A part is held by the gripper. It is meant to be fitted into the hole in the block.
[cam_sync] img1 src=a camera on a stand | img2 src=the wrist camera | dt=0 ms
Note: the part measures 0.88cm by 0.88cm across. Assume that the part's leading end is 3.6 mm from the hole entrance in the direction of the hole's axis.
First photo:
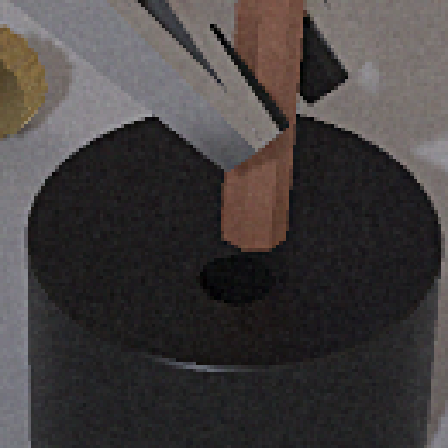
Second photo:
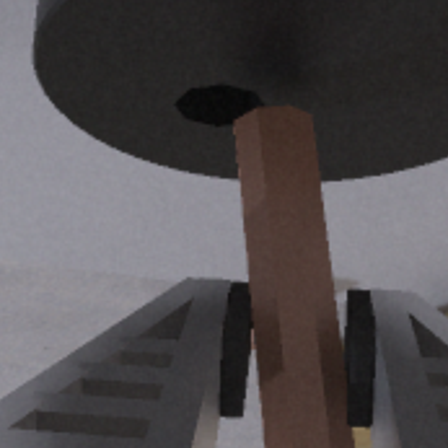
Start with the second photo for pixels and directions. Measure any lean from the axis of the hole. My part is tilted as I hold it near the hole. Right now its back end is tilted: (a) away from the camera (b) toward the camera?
b

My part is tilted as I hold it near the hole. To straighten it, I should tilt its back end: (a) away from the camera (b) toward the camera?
a

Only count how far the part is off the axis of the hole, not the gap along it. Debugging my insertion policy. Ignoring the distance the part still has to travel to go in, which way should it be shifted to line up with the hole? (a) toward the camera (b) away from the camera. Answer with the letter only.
b

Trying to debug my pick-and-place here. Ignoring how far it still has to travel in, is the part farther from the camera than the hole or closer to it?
Closer

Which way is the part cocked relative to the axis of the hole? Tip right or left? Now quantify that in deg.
left, 5°

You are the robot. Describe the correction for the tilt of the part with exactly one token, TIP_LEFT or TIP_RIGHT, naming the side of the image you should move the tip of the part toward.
TIP_RIGHT
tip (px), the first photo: (253, 231)
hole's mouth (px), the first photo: (236, 279)
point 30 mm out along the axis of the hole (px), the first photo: (242, 104)
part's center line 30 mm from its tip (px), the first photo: (267, 44)
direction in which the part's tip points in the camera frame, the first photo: [-0.07, 0.86, 0.50]
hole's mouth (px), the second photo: (220, 105)
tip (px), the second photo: (273, 125)
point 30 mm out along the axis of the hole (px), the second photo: (215, 359)
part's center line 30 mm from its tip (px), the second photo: (301, 384)
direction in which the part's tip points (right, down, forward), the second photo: [-0.06, -0.82, 0.56]
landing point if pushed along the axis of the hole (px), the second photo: (272, 97)
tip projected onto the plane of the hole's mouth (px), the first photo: (252, 251)

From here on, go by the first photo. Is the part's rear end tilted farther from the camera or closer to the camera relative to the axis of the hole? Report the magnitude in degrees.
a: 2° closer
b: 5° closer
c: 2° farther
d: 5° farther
d

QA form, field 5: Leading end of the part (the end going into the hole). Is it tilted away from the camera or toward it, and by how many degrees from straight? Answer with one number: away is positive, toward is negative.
-5°
